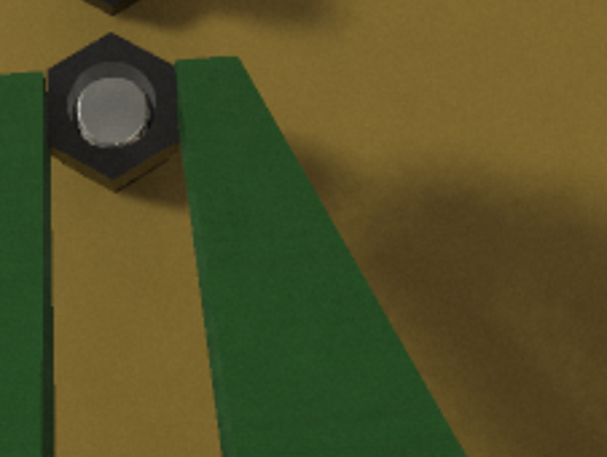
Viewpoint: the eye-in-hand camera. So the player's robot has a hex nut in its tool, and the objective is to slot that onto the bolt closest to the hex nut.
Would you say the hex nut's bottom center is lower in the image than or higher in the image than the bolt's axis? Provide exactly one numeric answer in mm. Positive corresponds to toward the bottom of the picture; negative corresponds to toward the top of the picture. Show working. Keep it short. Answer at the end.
Bottom at (113, 118), bolt at (112, 108)
Gap along the axis ≈ 6.8 mm
Pushed straight on, it lands at (114, 130)
Its miss has a component of 21.8 px toward the bottom of the picture
Scale that way ≈ 12.29 px/mm
Offset = 21.8 / 12.29 = 1.8 mm
Answer: +1.8
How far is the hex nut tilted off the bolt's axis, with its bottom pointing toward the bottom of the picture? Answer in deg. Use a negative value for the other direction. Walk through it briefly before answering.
Bottom at (113, 118)
10 mm back along its center line: (110, 89)
If it were straight, that would be at (111, 98)
The difference has a component of 9.3 px toward the top of the picture
At about 14.14 px/mm, that's 9.3 / 14.14 = 0.7 mm
Its top leans asin(0.7 / 10) = 4° that way, so its bottom points toward the bottom of the picture
Answer: +4
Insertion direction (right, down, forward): [-0.02, 0.30, 0.95]
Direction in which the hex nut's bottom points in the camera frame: [-0.01, 0.36, 0.93]
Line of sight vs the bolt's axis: 8°
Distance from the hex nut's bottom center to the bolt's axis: 1.8 mm
